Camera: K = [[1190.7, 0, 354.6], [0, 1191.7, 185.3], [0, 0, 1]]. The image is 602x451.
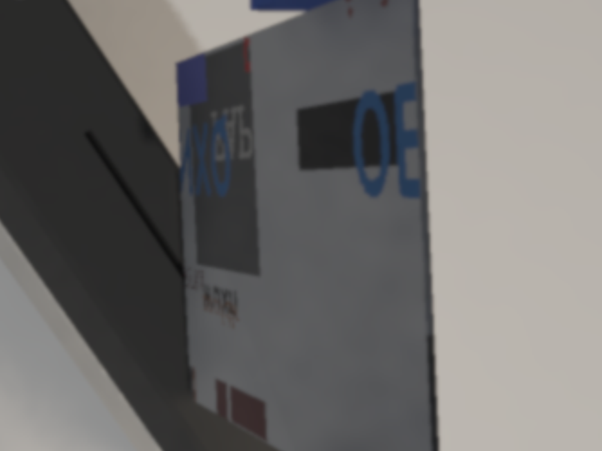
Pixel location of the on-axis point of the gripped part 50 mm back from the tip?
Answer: (294, 242)

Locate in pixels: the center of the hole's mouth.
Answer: (182, 271)

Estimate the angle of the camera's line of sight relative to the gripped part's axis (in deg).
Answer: 15.5°

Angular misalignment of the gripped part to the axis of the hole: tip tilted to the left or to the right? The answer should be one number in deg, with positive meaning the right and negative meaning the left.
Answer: -1.4

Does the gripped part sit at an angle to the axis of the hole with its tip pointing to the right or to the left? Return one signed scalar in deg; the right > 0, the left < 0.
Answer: -1.4

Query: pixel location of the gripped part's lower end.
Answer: (185, 230)

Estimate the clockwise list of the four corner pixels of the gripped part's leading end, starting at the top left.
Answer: (175, 71), (180, 71), (195, 389), (190, 389)

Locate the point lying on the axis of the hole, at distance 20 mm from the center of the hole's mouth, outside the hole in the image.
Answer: (215, 274)

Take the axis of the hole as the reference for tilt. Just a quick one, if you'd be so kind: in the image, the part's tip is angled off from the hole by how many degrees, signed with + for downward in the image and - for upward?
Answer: -2.4°

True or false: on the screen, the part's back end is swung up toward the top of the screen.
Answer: False

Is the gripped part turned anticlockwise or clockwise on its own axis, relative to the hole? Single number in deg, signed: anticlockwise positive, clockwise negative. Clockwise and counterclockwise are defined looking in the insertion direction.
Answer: -31.2

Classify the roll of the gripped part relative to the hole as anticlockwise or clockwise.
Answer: clockwise

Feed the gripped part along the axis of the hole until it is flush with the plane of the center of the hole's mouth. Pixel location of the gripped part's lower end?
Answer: (181, 231)

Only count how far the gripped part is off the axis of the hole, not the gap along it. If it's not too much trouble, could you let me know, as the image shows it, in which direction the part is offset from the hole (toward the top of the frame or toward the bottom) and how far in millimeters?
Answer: Toward the top of the frame, 6.6 mm

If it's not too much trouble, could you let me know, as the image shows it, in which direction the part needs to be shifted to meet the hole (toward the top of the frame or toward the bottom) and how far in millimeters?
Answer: Toward the bottom of the frame, 6.6 mm
